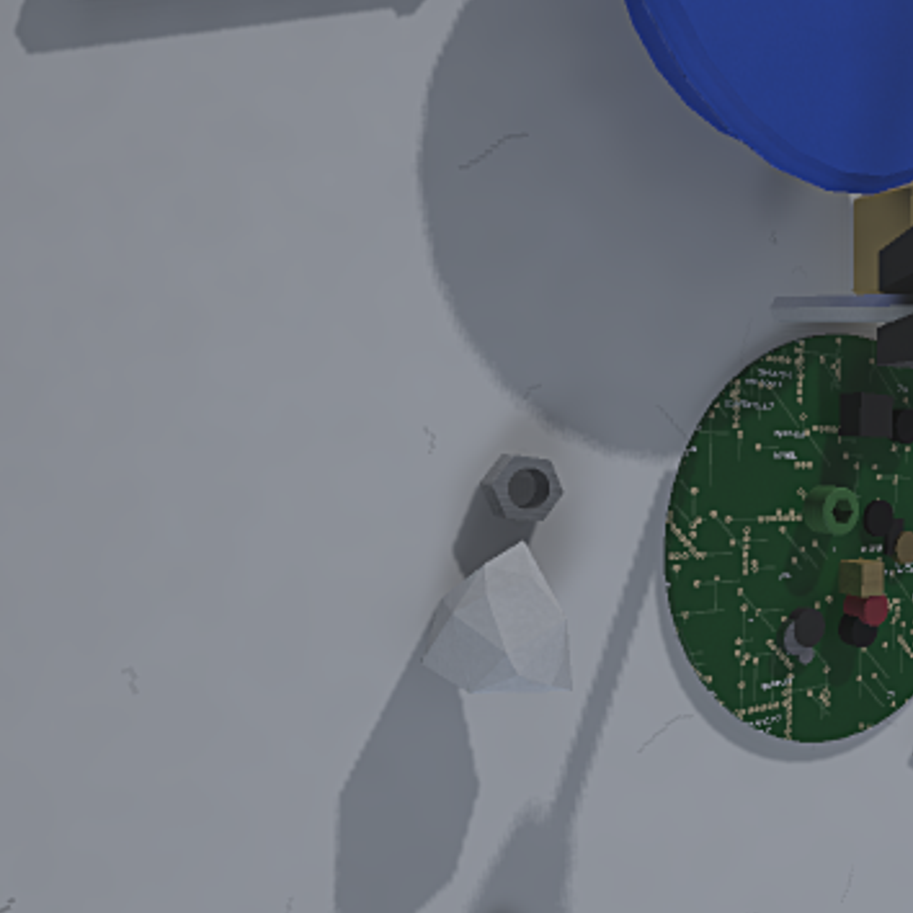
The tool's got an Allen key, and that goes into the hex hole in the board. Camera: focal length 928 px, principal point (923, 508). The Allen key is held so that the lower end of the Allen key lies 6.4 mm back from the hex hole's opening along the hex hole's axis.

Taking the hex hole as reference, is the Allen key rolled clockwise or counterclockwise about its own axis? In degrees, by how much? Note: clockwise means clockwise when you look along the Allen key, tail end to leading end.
Unclear from this view: probably between 12 degrees clockwise and 22 degrees counterclockwise. A closer look or another angle would help.

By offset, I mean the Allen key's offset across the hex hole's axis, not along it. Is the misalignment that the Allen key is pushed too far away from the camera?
No

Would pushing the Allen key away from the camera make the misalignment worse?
No

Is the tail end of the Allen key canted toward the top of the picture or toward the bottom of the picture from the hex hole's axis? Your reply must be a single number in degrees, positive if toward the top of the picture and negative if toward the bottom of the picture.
-4

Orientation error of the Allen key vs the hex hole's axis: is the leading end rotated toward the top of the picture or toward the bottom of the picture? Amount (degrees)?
4 degrees up
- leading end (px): (779, 309)
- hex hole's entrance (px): (842, 511)
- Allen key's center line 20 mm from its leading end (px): (856, 309)
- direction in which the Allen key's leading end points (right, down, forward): [-0.72, -0.14, 0.68]
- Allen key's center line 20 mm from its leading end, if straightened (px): (856, 299)
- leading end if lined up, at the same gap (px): (864, 513)
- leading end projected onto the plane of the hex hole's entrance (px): (757, 312)
